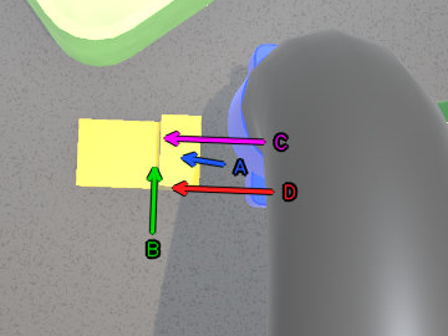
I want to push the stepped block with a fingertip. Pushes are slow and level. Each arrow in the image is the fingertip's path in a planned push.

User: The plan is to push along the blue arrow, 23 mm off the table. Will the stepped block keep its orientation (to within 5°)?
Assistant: Yes

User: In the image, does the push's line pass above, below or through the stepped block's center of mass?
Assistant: Through it

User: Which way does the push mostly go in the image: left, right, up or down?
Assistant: left

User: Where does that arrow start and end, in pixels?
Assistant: From (223, 164) to (184, 157)
